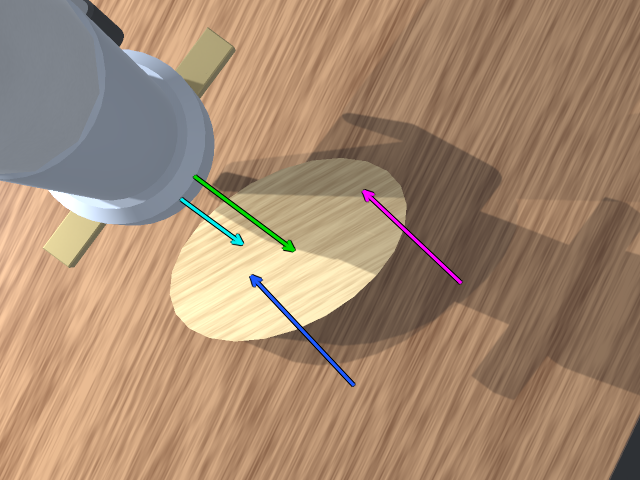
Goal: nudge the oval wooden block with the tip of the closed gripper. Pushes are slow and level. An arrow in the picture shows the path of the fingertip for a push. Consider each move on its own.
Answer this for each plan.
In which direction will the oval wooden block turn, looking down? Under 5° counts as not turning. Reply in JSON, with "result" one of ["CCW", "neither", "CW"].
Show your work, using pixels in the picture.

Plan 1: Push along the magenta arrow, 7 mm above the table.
Center of mass: (289, 249)
Path: (460, 282) to (364, 191)
Looking along the push, its line passes 51 mm right of the center of mass.
Pushing on the right turns it counterclockwise.
Answer: {"result": "CCW"}

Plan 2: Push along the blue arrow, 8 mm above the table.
Center of mass: (289, 249)
Path: (353, 384) to (252, 276)
Looking along the push, its line passes 25 mm left of the center of mass.
Pushing on the left turns it clockwise.
Answer: {"result": "CW"}
